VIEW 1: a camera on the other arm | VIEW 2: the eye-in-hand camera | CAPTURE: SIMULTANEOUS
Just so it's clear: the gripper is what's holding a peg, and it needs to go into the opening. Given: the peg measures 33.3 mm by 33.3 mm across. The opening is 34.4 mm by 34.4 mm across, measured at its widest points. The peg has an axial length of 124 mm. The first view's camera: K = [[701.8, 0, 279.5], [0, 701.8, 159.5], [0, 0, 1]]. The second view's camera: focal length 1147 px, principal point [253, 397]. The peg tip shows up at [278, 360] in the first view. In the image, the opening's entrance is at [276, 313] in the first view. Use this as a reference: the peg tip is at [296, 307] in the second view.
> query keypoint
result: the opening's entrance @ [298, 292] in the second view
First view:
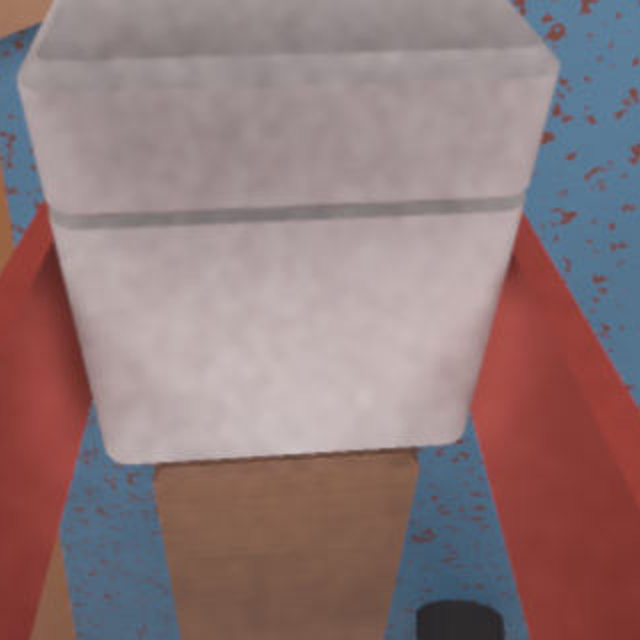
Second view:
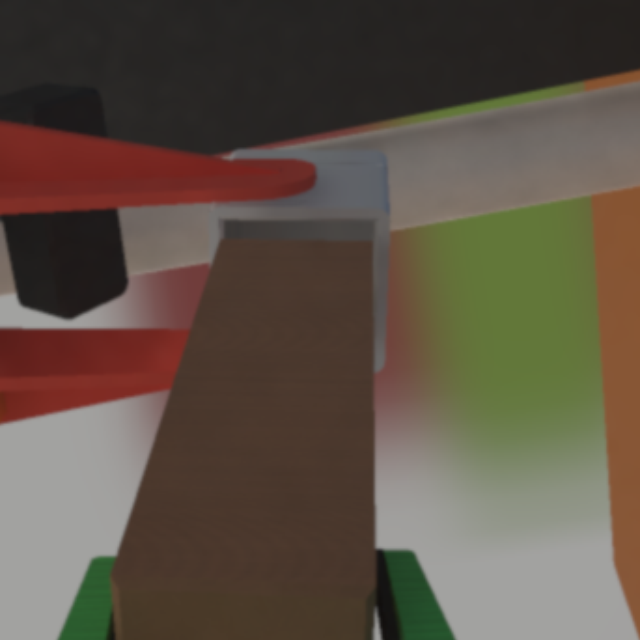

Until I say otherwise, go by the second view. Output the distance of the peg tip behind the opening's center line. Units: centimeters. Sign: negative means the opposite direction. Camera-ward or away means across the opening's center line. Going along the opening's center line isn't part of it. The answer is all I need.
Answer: 0.0
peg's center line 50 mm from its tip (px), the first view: [277, 537]
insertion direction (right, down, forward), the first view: [0.00, -0.82, -0.58]
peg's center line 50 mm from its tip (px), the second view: [281, 414]
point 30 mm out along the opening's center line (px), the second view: [290, 347]
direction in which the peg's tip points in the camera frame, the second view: [0.09, -0.47, 0.88]
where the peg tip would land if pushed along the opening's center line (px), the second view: [298, 291]
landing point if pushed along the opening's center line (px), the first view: [278, 313]
